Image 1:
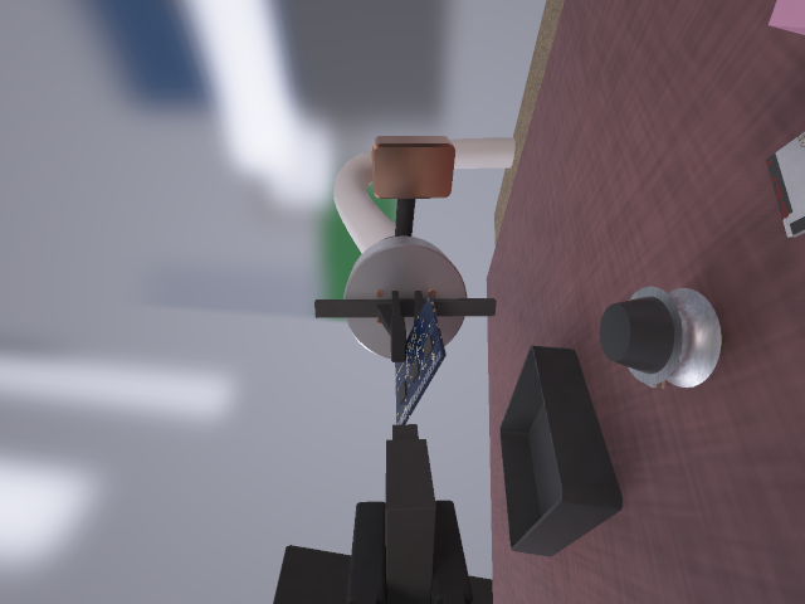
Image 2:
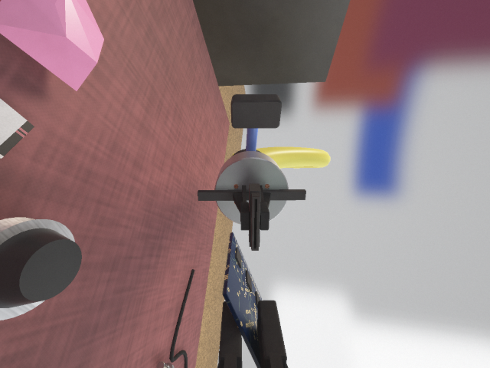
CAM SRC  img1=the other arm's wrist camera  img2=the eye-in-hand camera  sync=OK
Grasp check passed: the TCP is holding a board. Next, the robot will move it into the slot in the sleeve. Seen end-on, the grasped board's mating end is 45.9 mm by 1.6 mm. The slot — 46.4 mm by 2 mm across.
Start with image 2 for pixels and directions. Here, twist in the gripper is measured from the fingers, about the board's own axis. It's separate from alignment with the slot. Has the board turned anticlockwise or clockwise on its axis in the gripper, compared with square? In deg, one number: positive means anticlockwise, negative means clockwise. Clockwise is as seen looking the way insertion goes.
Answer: 21
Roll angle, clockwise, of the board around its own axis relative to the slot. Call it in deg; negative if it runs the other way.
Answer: -22
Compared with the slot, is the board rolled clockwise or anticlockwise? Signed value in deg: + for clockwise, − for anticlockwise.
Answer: -22
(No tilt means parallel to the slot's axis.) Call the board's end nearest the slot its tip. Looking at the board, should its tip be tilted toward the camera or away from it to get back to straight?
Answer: toward
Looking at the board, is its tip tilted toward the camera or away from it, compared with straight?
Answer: away
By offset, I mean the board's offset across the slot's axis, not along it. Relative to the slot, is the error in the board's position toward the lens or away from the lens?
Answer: Toward the lens
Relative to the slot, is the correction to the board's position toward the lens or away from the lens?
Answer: Away from the lens
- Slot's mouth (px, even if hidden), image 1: (403, 499)
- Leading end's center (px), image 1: (419, 397)
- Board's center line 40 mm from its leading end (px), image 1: (413, 339)
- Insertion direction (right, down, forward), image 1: [0.02, 0.32, -0.95]
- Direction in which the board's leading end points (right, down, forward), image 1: [0.02, 0.47, -0.88]
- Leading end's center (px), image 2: (246, 266)
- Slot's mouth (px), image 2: (255, 225)
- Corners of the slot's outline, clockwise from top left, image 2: (254, 198), (257, 198), (256, 248), (253, 248)
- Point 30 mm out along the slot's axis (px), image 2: (258, 249)
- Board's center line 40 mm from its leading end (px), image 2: (248, 327)
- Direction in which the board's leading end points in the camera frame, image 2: [0.00, -0.18, 0.98]
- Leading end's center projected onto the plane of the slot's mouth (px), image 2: (244, 224)
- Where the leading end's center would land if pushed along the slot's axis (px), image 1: (434, 497)
